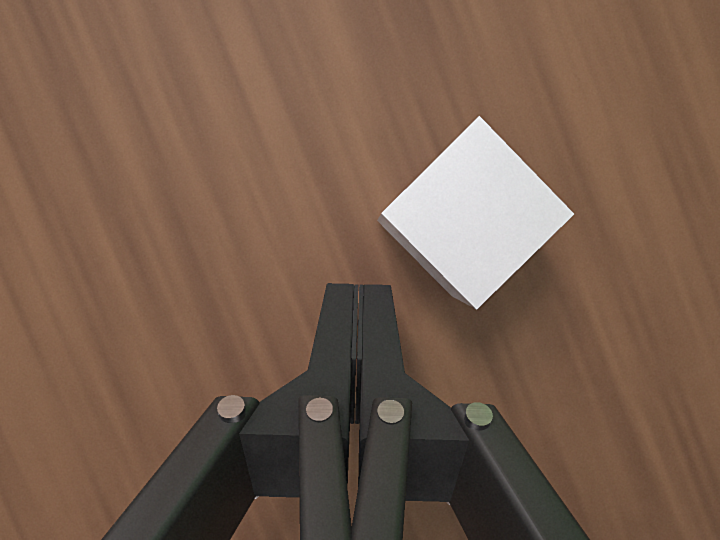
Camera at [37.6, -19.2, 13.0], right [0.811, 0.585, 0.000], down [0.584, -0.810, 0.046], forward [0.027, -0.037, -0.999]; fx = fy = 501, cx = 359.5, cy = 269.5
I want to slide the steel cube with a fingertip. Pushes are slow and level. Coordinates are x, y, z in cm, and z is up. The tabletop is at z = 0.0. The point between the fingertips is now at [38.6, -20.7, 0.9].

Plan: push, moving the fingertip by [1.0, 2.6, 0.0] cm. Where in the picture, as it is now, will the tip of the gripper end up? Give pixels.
[454, 258]

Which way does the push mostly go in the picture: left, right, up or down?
right

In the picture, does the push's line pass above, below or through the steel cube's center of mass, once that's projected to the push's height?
Below it

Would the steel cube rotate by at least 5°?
Yes.

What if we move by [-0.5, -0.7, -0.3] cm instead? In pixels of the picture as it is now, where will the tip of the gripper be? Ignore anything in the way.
[325, 330]

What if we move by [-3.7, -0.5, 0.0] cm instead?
[222, 247]

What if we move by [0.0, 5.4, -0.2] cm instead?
[488, 138]

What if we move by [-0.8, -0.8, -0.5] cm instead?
[315, 322]
